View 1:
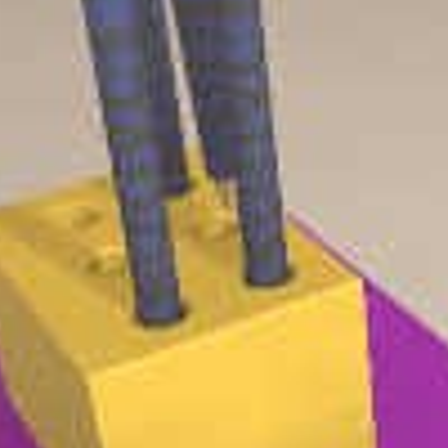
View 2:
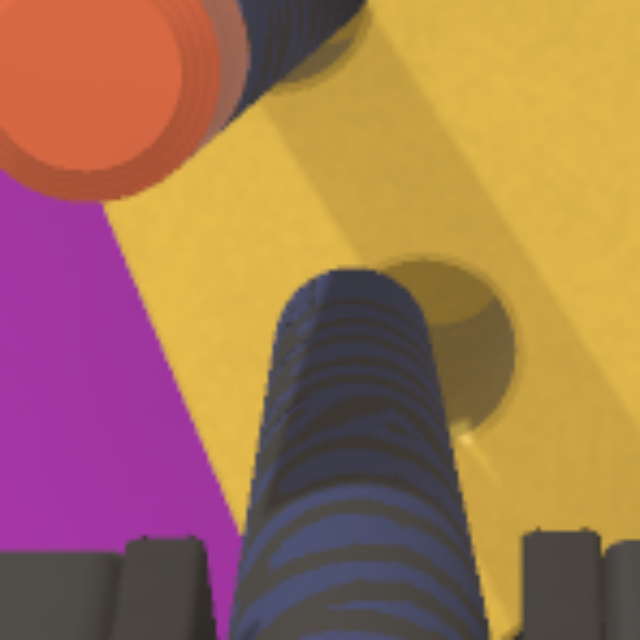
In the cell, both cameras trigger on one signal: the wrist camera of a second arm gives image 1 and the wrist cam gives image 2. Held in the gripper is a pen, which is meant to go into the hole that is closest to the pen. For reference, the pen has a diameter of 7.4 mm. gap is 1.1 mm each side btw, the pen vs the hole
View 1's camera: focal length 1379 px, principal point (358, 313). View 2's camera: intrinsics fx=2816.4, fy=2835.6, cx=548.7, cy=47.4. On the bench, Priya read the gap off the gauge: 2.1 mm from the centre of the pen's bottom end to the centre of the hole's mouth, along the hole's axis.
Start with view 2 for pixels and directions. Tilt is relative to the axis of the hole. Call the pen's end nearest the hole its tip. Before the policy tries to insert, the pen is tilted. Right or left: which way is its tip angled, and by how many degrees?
Left, 3 degrees
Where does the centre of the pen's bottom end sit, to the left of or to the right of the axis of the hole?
Left
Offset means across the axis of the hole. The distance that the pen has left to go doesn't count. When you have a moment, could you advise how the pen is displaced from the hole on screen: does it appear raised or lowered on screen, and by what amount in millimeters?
Raised, 2.4 mm
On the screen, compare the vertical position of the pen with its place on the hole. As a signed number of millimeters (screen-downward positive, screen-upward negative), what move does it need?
+2.4 mm
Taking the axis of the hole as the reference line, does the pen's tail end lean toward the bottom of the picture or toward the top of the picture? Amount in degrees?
0°
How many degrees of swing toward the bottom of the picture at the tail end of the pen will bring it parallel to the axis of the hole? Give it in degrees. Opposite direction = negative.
0
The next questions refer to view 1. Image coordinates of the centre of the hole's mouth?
(216, 227)
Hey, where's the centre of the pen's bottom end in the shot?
(235, 220)
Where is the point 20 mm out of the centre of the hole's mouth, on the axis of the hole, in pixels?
(203, 128)
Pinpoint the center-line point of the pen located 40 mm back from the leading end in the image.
(196, 13)
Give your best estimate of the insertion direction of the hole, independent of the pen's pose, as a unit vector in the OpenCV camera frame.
[0.06, 0.84, 0.54]
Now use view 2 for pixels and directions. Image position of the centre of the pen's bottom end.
(351, 314)
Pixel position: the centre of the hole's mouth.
(423, 353)
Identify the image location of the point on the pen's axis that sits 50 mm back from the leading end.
(356, 527)
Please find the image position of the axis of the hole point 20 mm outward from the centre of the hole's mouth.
(412, 425)
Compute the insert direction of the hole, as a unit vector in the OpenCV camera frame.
[-0.02, -0.05, 1.00]
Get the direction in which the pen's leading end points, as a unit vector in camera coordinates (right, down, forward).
[-0.07, -0.05, 1.00]
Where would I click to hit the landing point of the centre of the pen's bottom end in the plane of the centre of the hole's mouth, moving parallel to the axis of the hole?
(353, 308)
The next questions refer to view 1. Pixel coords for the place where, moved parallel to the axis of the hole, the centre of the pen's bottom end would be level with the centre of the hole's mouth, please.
(237, 231)
